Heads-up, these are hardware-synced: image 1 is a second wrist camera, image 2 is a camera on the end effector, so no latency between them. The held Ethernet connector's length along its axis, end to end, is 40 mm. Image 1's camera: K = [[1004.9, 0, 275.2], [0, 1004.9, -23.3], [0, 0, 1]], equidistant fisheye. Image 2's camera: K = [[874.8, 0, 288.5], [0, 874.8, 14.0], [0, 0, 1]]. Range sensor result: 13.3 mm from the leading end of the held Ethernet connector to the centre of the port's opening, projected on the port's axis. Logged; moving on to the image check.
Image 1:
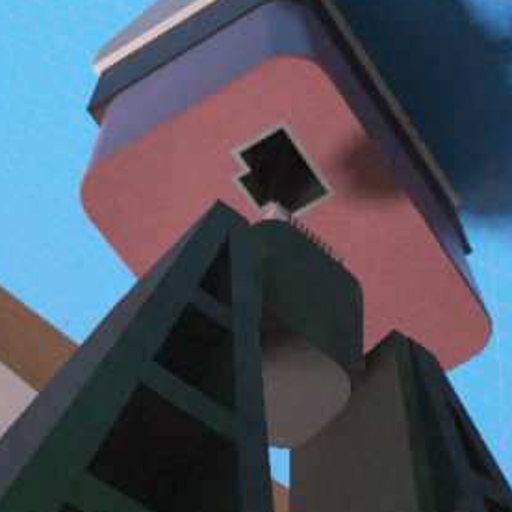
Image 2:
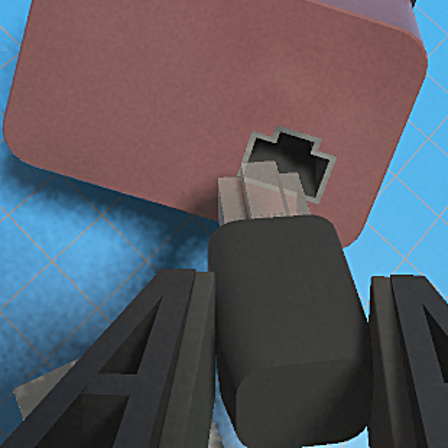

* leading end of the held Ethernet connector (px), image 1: [294, 246]
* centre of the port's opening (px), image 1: [283, 173]
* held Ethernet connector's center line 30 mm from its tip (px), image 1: [276, 340]
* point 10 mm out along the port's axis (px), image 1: [286, 204]
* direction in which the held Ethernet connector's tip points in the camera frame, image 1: [0.08, -0.07, 0.99]
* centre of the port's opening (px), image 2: [286, 167]
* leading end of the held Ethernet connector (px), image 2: [257, 193]
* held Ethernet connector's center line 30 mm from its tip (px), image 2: [290, 340]
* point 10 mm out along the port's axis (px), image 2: [283, 200]
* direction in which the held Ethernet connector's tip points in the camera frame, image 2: [-0.16, -0.37, 0.91]
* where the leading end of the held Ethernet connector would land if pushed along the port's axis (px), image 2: [263, 150]
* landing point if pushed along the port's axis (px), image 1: [289, 202]

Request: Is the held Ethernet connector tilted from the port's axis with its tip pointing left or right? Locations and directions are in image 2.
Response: left

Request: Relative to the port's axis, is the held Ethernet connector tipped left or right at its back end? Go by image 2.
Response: right

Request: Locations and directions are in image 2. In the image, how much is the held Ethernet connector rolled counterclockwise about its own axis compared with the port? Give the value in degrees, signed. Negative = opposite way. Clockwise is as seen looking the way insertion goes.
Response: 17

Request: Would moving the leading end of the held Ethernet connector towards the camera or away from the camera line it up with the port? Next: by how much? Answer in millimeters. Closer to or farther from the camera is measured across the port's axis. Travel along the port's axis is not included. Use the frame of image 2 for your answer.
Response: away, 2.7 mm

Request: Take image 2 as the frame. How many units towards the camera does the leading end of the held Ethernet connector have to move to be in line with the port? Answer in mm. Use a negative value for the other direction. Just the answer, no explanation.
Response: -2.7
